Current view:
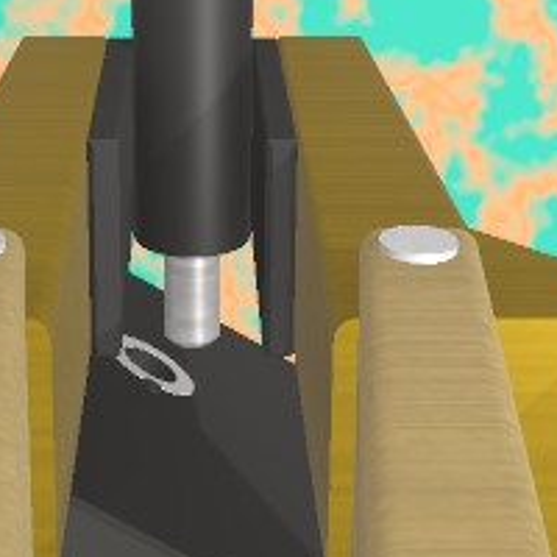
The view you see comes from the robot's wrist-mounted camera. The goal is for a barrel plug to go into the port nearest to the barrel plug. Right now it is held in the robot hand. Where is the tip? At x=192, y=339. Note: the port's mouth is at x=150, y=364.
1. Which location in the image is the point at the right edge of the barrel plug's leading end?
x=211, y=341

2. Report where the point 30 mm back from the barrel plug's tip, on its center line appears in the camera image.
x=192, y=43

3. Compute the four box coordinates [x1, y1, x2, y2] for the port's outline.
[124, 346, 176, 383]

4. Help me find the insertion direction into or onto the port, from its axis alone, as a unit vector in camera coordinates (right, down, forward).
[-0.51, 0.85, 0.16]

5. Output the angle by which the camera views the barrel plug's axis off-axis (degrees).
64 degrees

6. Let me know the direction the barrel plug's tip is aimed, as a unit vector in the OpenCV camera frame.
[0.00, 0.96, 0.29]

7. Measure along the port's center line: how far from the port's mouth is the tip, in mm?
5 mm

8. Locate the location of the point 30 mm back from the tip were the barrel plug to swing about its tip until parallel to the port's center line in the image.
x=353, y=80

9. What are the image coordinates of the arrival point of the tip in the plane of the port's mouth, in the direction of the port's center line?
x=164, y=384

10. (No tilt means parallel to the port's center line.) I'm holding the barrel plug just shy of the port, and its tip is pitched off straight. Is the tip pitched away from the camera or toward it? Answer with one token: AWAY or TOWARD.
AWAY

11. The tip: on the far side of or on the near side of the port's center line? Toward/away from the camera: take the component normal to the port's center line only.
near side

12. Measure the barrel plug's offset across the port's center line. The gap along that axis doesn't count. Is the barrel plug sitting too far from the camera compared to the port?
No

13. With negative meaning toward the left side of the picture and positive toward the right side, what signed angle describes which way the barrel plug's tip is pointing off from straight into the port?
+29°

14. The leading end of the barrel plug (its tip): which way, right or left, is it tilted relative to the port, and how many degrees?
Right, 29°

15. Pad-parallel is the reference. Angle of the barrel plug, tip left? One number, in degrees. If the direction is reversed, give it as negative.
0

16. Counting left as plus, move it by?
2 mm

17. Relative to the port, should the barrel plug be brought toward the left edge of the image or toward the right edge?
It should be brought toward the left edge.

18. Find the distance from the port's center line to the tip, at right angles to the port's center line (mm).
4 mm
